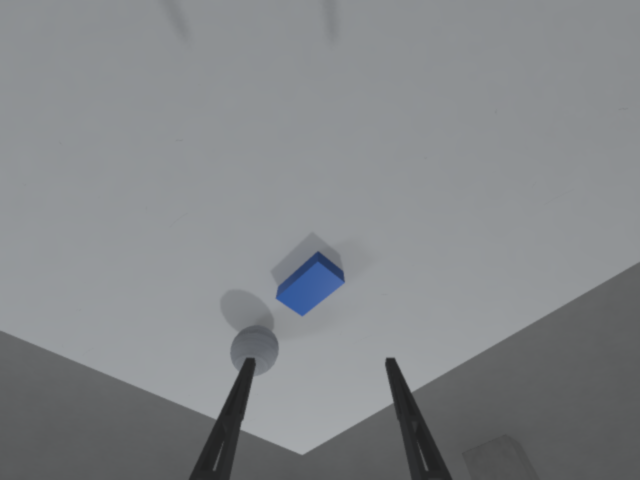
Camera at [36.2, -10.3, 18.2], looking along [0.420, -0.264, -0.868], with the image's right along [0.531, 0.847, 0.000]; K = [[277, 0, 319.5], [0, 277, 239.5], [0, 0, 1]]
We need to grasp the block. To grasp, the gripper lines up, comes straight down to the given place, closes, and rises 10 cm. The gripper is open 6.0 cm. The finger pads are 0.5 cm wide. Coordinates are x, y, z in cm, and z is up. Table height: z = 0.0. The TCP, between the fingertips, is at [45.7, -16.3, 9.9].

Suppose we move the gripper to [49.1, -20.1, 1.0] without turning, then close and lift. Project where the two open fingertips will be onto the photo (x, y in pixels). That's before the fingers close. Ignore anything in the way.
[266, 305] and [338, 305]

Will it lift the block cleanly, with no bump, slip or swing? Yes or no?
No

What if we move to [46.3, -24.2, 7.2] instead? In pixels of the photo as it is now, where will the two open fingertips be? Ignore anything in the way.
[169, 373] and [265, 373]

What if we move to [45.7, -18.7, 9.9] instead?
[216, 378] and [340, 378]

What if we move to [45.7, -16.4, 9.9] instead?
[252, 362] and [382, 362]

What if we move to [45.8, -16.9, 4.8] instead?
[264, 294] and [359, 294]

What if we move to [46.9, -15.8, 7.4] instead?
[284, 330] and [392, 330]

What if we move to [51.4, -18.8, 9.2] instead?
[284, 418] and [385, 418]

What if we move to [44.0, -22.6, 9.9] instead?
[132, 386] and [253, 386]
